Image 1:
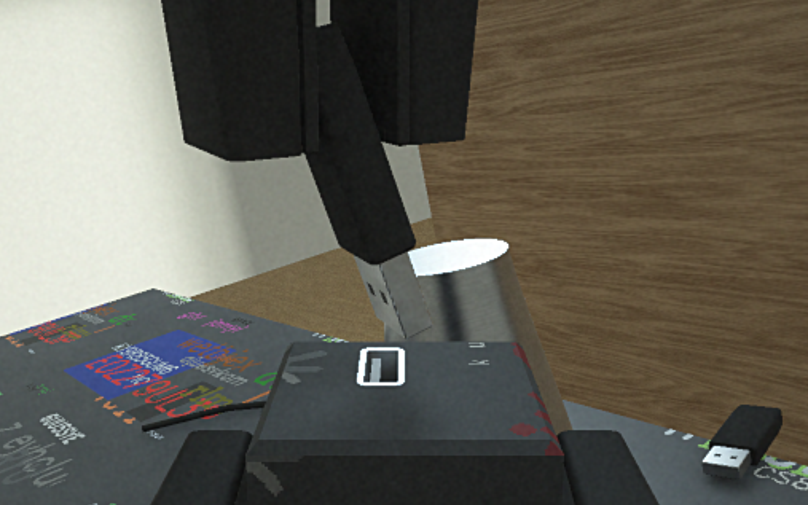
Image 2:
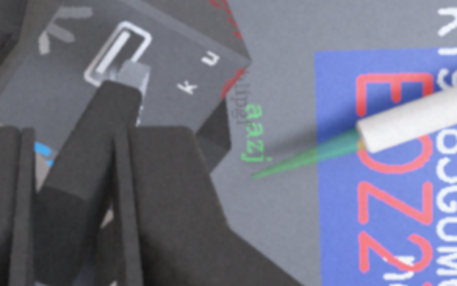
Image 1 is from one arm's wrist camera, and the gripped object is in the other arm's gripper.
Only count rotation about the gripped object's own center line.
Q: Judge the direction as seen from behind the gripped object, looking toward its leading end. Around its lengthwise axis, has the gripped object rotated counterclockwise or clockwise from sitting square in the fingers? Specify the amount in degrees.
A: Clockwise, 10°
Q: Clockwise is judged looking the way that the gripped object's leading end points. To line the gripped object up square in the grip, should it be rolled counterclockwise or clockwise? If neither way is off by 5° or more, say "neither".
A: Counterclockwise
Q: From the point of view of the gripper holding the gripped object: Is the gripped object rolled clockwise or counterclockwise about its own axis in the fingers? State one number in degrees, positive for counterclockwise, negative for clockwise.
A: -10
